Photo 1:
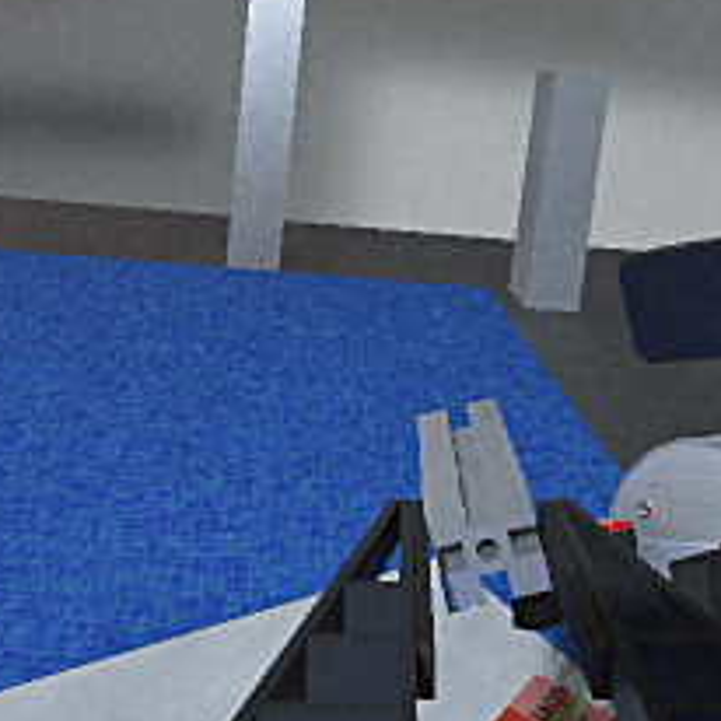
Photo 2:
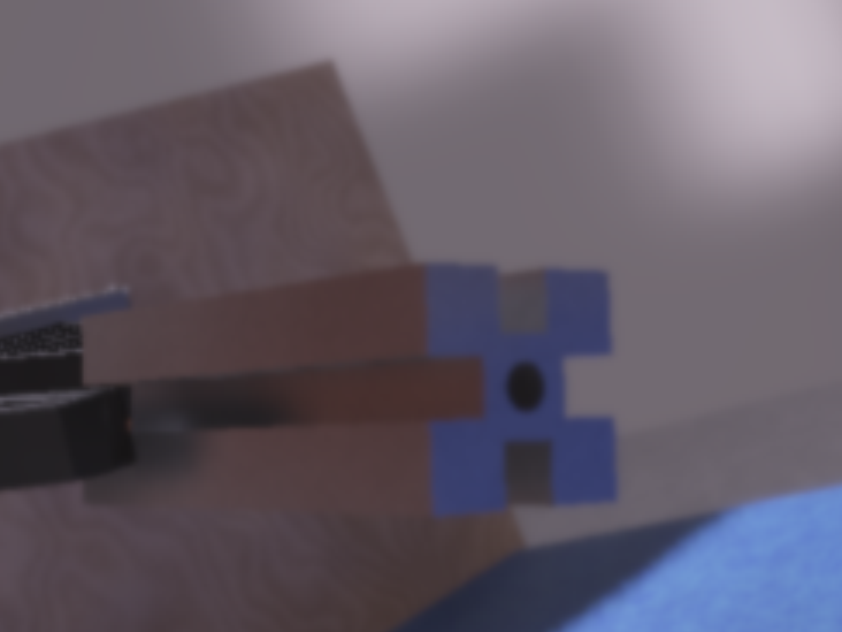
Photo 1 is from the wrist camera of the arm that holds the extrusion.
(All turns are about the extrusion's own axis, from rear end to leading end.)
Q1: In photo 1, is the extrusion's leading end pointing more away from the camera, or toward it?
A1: Away
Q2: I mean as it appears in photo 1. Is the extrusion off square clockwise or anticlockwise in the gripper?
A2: Anticlockwise
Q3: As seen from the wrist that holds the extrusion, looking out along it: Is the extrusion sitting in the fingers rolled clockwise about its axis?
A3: No
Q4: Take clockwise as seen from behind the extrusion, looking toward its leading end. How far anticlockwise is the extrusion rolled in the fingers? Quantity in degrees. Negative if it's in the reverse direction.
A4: 13
